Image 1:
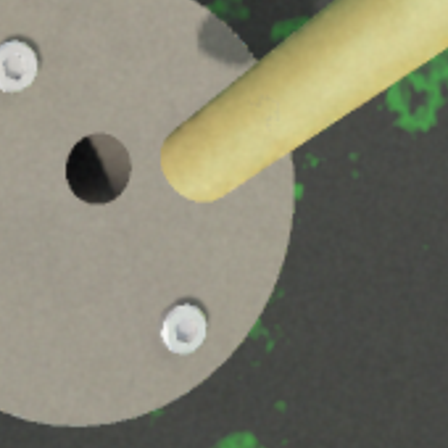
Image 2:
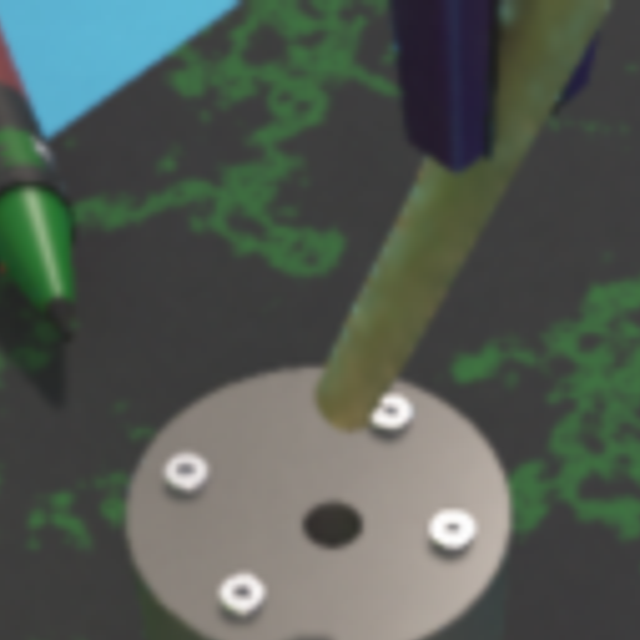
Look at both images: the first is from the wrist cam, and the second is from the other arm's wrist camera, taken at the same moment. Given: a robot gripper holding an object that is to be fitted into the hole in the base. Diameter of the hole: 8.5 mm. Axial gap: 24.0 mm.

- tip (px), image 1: (197, 163)
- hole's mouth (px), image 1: (98, 168)
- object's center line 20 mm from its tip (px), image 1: (292, 93)
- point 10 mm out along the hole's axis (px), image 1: (136, 180)
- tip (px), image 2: (345, 400)
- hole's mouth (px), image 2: (332, 525)
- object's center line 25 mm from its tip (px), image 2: (404, 291)
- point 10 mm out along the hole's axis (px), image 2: (330, 469)
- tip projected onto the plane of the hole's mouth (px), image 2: (351, 540)
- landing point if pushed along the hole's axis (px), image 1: (97, 137)
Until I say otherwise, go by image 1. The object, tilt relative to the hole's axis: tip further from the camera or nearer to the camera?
further
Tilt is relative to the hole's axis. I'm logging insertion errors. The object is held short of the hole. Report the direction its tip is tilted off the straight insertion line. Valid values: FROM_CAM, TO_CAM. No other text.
FROM_CAM
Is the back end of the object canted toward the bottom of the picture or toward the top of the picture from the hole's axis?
up
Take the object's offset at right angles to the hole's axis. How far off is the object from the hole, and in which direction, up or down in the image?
4 mm up
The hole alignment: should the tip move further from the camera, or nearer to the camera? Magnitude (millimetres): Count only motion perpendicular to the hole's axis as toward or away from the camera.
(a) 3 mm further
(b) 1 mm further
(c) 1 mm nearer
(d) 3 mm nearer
b
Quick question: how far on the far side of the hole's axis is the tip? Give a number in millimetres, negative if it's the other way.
-1
